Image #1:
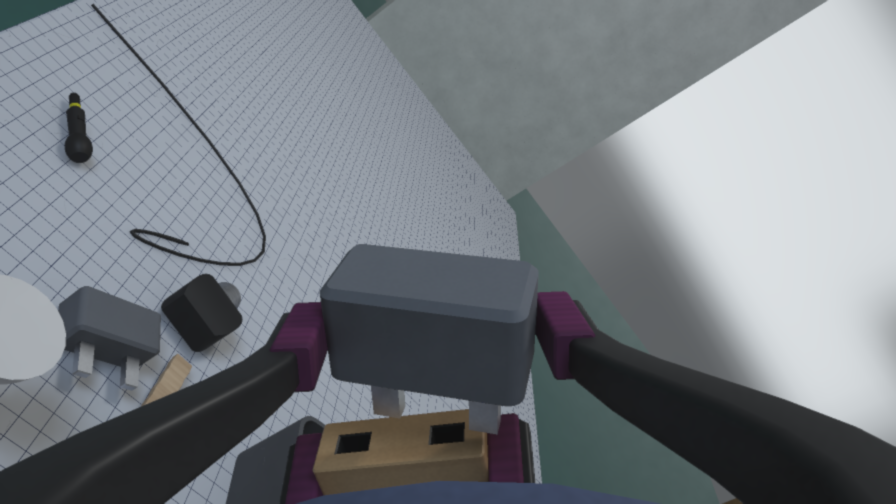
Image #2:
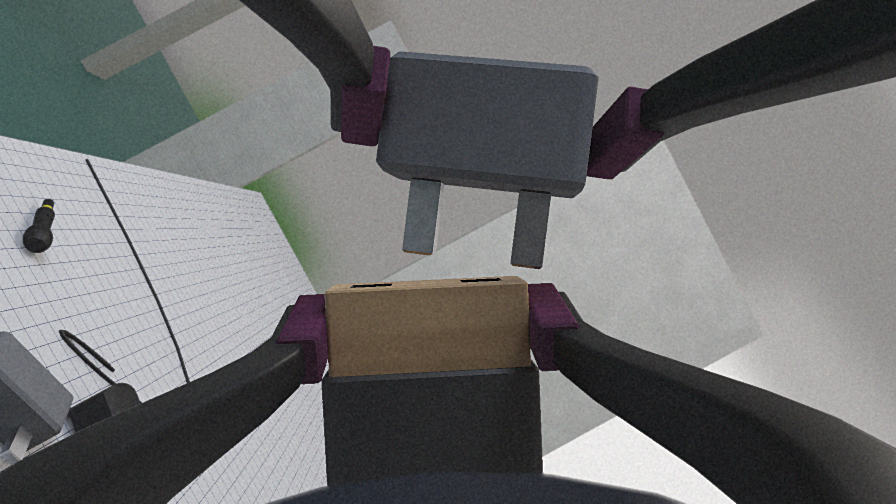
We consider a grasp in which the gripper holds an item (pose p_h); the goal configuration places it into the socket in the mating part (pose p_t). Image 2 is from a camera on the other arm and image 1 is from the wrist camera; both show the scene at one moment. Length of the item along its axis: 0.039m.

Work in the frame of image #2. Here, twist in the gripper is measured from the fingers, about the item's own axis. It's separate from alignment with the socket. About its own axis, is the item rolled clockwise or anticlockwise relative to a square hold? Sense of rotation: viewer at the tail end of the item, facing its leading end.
Clockwise
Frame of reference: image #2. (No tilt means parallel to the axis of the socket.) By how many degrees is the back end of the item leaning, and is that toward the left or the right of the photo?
10°, toward the right.
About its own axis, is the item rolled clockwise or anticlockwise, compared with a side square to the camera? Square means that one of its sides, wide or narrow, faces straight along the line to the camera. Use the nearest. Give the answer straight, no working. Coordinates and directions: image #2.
Clockwise
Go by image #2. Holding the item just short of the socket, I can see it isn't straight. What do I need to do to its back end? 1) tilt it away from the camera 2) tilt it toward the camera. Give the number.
2
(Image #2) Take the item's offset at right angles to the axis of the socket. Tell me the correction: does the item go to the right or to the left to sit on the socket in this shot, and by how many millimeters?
To the left, 9 millimeters
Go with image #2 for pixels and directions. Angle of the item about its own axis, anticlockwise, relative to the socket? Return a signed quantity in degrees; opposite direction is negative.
-11
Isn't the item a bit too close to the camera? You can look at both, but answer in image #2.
No
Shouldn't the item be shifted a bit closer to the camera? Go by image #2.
Yes
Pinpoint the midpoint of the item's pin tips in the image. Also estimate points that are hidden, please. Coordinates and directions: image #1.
[436, 419]
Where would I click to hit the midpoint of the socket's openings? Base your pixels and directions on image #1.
[399, 438]
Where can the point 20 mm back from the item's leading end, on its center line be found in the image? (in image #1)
[433, 349]
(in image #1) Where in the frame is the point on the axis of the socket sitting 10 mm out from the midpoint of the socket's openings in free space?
[389, 406]
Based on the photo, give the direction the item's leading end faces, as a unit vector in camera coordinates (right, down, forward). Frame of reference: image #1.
[0.02, 0.86, 0.51]
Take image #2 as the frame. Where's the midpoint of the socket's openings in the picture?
[426, 282]
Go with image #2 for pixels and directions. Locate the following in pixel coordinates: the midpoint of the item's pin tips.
[471, 260]
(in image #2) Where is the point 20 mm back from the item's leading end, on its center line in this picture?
[483, 162]
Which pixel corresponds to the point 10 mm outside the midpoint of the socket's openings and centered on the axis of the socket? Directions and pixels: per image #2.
[424, 233]
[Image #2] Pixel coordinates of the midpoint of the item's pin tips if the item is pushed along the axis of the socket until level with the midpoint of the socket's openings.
[472, 280]
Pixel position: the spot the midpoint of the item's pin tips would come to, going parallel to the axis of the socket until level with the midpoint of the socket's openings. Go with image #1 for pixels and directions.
[440, 431]
